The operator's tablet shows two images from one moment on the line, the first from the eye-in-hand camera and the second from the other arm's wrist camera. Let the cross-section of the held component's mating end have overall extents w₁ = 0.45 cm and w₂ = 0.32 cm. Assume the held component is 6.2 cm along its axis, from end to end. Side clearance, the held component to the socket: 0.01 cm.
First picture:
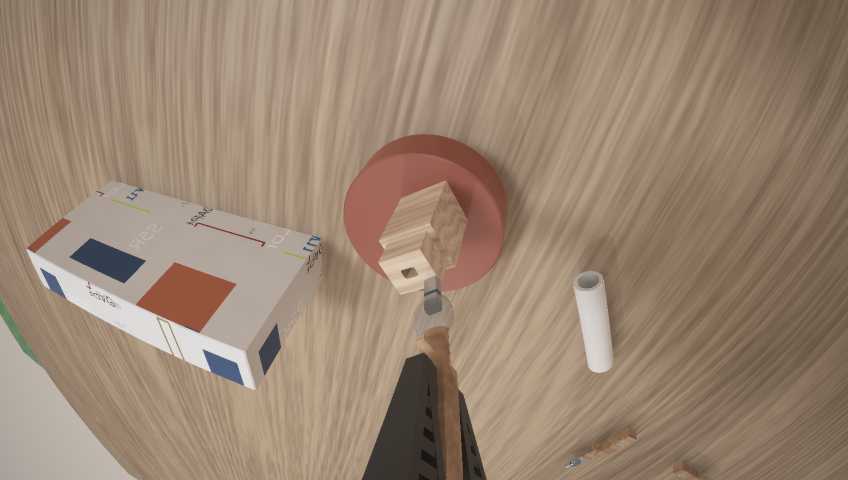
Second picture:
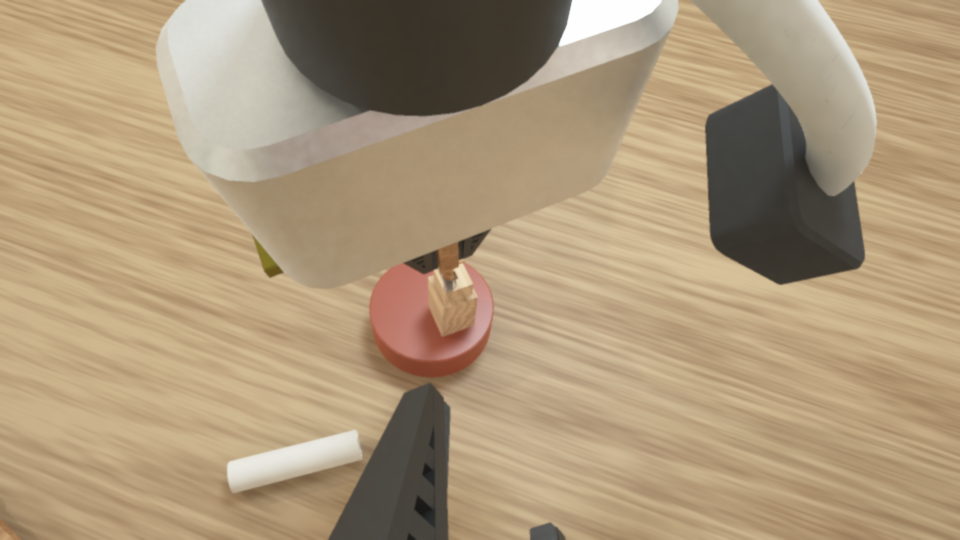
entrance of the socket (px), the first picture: (409, 273)
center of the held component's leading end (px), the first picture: (432, 281)
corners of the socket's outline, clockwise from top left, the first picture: (400, 270), (413, 266), (419, 275), (405, 279)
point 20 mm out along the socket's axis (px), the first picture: (391, 320)
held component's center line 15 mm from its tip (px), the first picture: (433, 318)
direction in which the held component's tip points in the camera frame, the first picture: [0.00, -0.59, 0.81]
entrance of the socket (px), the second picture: (453, 275)
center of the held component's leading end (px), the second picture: (448, 287)
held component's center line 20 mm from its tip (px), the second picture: (447, 272)
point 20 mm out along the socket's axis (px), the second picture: (454, 250)
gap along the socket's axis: 0.7 mm
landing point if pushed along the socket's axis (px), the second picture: (448, 288)
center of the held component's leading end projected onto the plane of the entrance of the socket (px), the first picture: (432, 279)
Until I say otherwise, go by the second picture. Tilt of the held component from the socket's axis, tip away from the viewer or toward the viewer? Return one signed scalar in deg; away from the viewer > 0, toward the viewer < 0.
13
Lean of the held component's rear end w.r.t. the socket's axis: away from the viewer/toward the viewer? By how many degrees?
13° toward
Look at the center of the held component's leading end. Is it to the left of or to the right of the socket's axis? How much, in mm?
1.9 mm left
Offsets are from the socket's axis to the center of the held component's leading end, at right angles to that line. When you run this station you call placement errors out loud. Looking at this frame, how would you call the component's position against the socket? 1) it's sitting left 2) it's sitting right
1
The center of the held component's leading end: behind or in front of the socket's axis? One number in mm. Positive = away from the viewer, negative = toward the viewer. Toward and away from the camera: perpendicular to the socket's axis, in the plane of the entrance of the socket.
-6.9
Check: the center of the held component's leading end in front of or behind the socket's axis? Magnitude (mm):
6.9 mm in front
